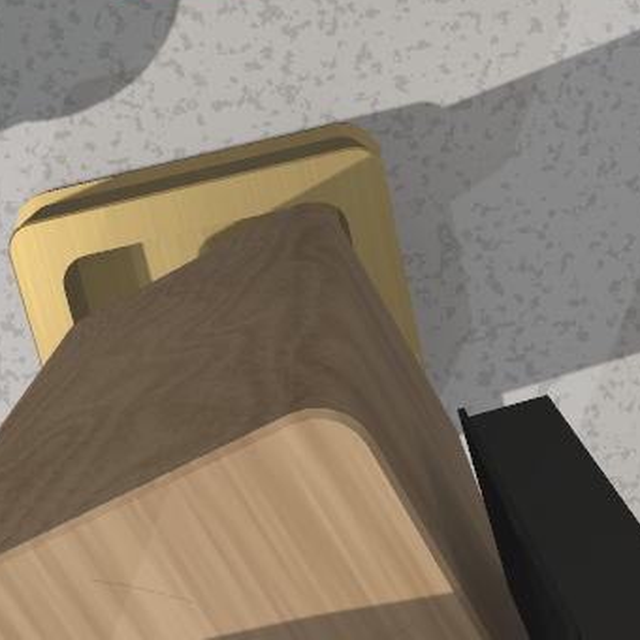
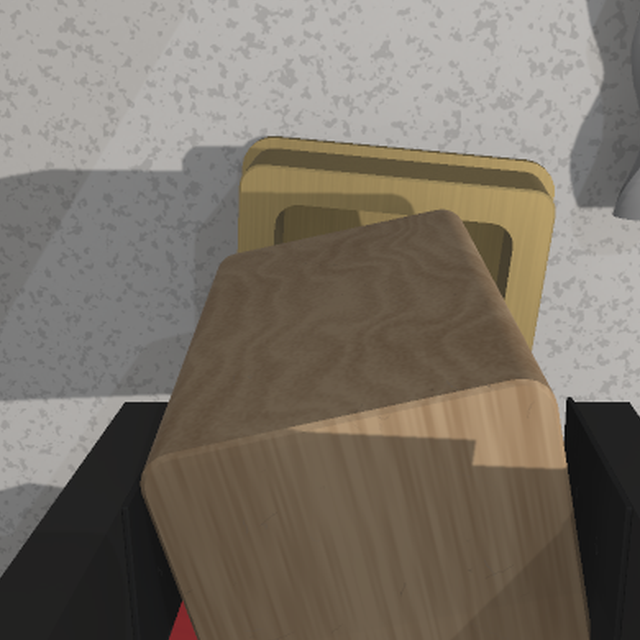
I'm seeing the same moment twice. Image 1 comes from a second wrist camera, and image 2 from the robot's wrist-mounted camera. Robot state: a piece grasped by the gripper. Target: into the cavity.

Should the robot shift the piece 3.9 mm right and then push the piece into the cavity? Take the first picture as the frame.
Not yet. That move goes the wrong way. Swing the piece's rear end 5.2° right, pivoting on its leading end. Turn it 16.8° clockwise, as seen from its rear end. Shift the piece 3.9 mm left. Then slide it straight in.
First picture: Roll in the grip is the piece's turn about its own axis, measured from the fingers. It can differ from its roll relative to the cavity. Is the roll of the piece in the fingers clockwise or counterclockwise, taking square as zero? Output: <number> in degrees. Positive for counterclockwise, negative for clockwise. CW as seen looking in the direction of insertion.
+11.9
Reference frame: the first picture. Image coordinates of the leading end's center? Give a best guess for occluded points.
[260, 392]
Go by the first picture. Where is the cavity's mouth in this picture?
[231, 365]
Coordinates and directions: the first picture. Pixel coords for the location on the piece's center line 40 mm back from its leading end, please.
[240, 588]
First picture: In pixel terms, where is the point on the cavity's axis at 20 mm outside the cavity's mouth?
[233, 425]
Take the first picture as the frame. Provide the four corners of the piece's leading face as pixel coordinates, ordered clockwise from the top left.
[59, 334], [319, 195], [465, 451], [208, 567]
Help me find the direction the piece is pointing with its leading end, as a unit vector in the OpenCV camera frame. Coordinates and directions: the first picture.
[0.10, -0.21, 0.97]
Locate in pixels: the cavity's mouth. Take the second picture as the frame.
[385, 323]
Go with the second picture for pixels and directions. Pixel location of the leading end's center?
[362, 342]
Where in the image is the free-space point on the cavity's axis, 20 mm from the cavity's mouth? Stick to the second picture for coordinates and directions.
[381, 375]
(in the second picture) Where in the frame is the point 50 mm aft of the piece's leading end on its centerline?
[379, 534]
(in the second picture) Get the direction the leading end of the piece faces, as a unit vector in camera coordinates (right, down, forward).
[-0.06, -0.34, 0.94]
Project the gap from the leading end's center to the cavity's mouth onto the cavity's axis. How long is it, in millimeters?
10.2 mm
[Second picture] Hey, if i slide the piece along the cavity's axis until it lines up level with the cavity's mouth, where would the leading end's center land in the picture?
[365, 317]
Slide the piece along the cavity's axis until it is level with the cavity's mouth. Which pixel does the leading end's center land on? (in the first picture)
[257, 364]
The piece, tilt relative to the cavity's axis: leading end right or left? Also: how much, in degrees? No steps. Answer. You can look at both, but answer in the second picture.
Left, 5.4°
